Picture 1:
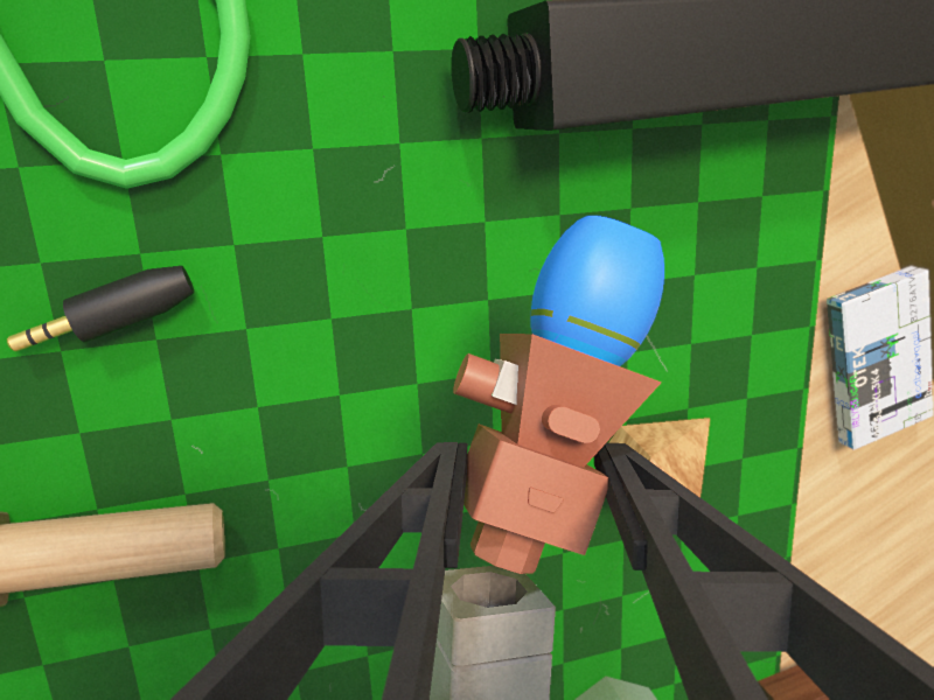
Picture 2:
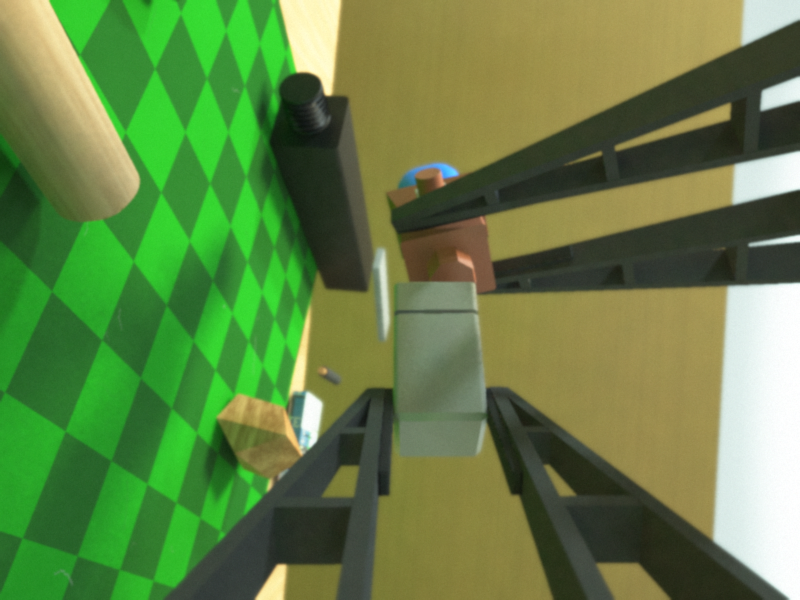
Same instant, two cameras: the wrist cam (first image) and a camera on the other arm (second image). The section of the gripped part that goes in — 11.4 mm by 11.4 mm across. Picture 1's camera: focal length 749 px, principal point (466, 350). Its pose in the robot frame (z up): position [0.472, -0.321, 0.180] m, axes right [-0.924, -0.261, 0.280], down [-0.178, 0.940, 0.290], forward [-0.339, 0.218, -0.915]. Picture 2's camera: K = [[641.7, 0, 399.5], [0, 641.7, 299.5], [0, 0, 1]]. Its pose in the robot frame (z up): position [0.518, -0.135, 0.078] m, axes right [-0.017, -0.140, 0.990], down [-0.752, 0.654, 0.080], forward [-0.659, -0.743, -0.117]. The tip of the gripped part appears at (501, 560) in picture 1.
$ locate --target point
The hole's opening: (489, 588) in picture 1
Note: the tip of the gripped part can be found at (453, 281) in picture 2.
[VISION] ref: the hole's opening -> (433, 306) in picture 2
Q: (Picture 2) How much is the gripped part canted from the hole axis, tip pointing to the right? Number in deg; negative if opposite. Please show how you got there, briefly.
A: Tip at (453, 281)
50 mm back along its center line: (431, 200)
If it were straight, that would be at (444, 152)
The difference has a component of 15.0 px to the left
At about 3.26 px/mm, that's 15.0 / 3.26 = 4.6 mm
Its back end leans asin(4.6 / 50) = 5° that way, so its tip points to the right
Final answer: +5
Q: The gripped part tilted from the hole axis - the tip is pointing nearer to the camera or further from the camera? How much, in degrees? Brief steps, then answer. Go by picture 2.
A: Tip at (453, 281)
50 mm back along its center line: (431, 200)
If it were straight, that would be at (444, 152)
The difference has a component of 40.7 px further from the camera
At about 2.49 px/mm, that's 40.7 / 2.49 = 16.3 mm
Its back end leans asin(16.3 / 50) = 19° that way, so its tip points nearer to the camera
Final answer: 19° nearer
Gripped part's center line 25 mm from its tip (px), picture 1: (549, 426)
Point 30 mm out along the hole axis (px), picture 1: (497, 430)
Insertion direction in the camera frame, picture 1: [-0.05, 0.99, 0.15]
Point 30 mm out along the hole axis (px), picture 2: (430, 218)
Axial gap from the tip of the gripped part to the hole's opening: 7.9 mm
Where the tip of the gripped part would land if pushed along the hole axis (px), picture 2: (454, 305)
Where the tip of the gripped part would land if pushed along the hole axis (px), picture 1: (499, 602)
